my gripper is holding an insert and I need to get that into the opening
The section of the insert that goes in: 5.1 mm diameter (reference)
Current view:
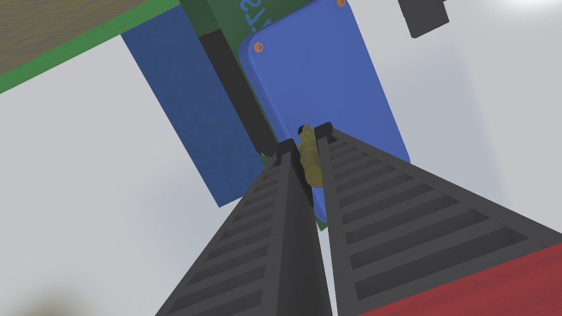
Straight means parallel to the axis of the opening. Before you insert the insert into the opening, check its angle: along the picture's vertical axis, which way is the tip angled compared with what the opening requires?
Up
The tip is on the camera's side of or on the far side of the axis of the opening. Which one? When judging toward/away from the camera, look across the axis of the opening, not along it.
Camera's side
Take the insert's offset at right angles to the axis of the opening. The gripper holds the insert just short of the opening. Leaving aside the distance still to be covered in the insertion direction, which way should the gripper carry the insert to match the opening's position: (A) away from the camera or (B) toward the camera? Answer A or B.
A
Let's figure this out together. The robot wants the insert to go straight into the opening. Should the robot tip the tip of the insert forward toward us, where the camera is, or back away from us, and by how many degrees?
Forward toward us, 26 degrees.
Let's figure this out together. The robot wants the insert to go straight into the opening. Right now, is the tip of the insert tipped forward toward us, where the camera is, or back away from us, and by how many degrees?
Back away from us, 26 degrees.
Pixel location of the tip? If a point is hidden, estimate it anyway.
(307,129)
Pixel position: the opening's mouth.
(303,131)
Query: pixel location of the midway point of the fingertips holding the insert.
(311,152)
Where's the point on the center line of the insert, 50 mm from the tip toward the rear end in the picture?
(314,172)
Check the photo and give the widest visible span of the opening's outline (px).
12 px
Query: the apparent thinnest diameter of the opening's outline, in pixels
11 px
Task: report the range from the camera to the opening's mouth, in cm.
22.5 cm
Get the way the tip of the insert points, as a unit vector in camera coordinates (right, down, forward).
[0.00, -0.38, 0.93]
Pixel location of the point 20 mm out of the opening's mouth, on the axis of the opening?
(326,134)
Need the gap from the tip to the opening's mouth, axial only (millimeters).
5.2 mm
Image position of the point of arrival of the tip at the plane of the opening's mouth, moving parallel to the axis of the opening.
(302,128)
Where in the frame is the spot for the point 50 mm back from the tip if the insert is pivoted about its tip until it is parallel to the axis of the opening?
(377,136)
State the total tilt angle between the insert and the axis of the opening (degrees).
31°
